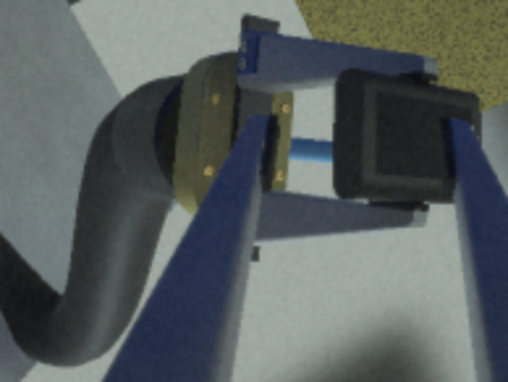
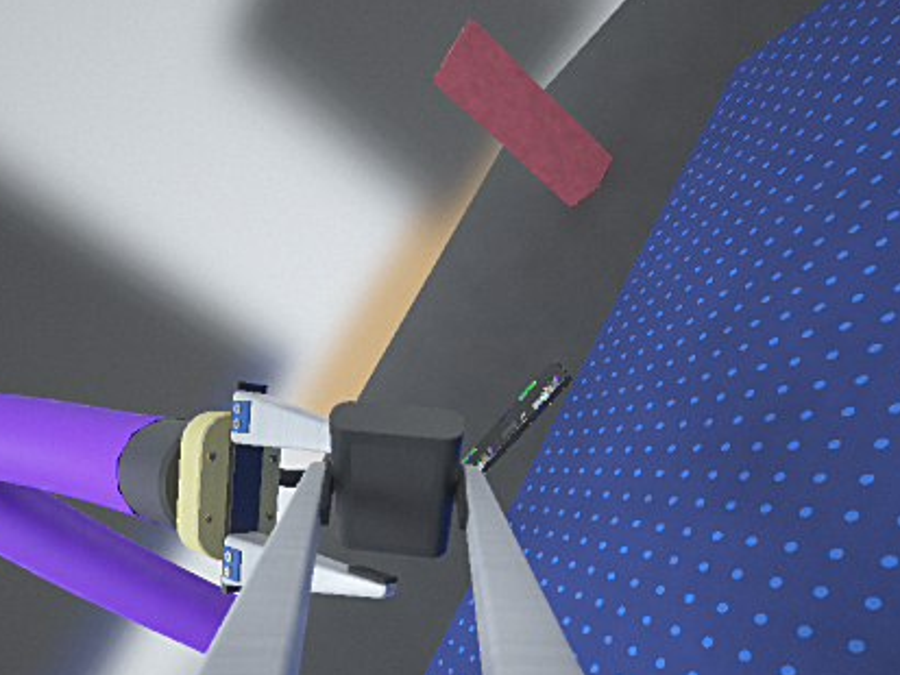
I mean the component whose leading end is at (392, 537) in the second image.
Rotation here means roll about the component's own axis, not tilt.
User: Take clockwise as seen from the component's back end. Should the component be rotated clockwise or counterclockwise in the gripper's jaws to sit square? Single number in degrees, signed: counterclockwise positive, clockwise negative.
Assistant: 6
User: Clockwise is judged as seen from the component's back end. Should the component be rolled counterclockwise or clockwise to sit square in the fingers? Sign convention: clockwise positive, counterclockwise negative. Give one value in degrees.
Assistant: -6
